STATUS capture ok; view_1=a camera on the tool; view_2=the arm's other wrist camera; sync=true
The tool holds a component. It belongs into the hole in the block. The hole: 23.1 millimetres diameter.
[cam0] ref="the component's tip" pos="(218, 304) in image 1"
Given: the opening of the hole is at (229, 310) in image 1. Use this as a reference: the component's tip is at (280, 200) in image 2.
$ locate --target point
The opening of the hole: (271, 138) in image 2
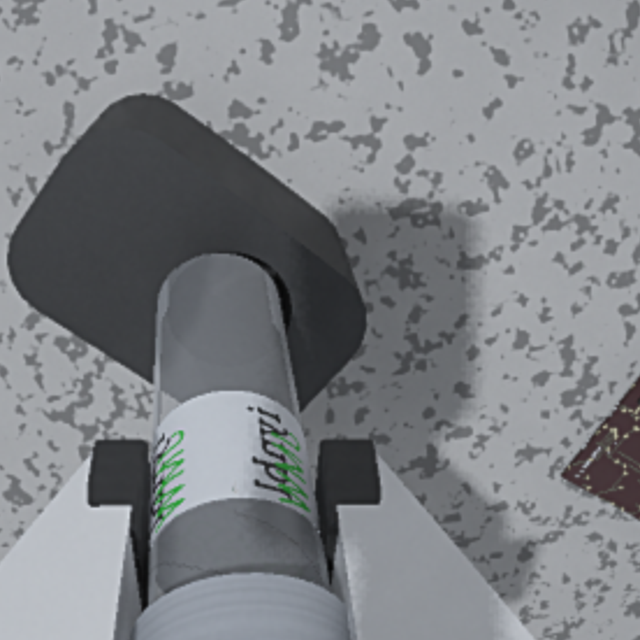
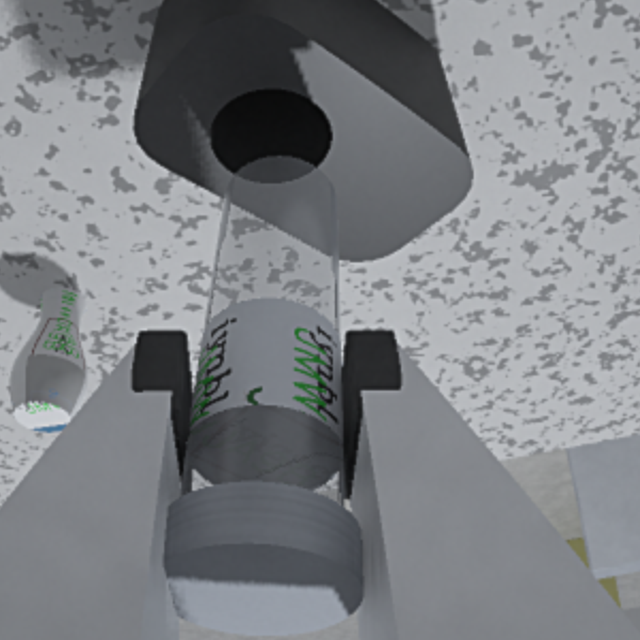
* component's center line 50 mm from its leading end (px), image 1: (233, 516)
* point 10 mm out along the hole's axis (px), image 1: (229, 333)
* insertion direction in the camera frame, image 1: [-0.04, -0.61, 0.79]
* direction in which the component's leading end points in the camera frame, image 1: [-0.09, -0.71, 0.70]
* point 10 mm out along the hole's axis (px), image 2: (271, 172)
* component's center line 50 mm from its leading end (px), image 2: (267, 412)
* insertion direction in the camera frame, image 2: [-0.03, -0.85, 0.53]
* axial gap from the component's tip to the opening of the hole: 11 mm
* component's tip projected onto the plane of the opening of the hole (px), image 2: (280, 162)
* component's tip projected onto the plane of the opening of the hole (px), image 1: (219, 280)
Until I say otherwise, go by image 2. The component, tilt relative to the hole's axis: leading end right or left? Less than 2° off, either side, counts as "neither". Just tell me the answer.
right
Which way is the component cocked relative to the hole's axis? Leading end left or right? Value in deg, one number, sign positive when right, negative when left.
3
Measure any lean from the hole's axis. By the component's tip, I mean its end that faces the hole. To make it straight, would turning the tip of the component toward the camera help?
Yes
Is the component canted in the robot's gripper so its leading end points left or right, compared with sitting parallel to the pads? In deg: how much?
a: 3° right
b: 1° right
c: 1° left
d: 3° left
a
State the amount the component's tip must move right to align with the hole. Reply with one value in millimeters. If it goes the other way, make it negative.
-2
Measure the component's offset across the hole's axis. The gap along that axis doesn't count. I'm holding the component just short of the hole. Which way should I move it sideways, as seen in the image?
Left.
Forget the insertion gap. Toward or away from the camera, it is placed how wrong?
Too far away from the camera
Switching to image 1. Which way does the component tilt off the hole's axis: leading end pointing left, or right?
left
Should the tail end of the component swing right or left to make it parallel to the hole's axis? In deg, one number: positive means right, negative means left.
-3
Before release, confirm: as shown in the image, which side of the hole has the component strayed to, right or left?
Left
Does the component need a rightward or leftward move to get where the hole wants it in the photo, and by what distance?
Rightward, 2 mm
